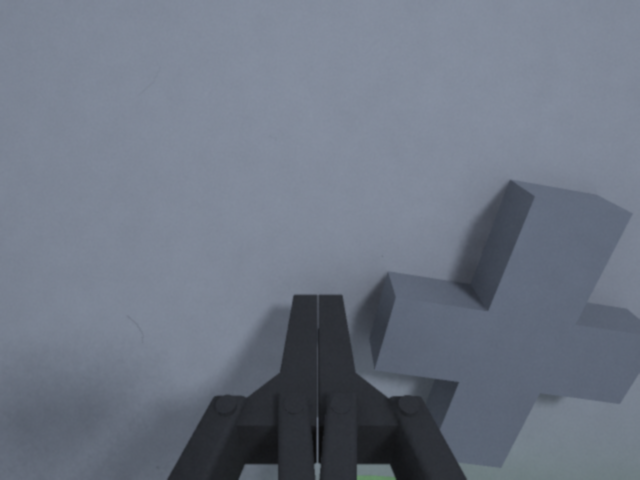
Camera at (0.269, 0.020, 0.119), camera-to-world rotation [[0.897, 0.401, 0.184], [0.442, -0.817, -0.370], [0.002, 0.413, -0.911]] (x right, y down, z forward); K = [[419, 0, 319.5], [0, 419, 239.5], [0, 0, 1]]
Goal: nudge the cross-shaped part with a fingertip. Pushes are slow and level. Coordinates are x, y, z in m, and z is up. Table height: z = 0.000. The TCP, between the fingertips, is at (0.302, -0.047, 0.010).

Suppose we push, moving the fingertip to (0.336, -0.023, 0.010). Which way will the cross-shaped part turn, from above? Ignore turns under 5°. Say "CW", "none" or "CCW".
CW

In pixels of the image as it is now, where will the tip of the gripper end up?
(453, 295)

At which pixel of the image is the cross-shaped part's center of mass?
(505, 338)

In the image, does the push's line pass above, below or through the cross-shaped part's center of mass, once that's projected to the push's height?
Above it

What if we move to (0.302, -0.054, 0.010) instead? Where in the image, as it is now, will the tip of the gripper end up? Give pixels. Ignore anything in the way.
(308, 330)

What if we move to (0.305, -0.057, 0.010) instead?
(311, 341)

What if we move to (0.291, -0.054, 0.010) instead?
(275, 317)
